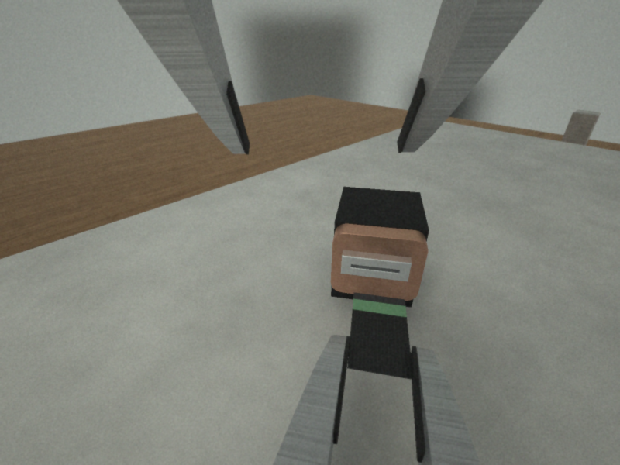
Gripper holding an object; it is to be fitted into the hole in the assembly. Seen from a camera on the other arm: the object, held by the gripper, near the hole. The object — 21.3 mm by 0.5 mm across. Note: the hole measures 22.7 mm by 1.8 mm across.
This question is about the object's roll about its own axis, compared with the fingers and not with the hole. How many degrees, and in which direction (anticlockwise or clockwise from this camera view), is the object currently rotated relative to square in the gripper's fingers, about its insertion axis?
2.6°, clockwise

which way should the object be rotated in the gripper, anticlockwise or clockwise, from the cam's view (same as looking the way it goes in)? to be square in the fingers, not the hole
anticlockwise

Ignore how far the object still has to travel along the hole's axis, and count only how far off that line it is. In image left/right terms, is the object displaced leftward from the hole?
No
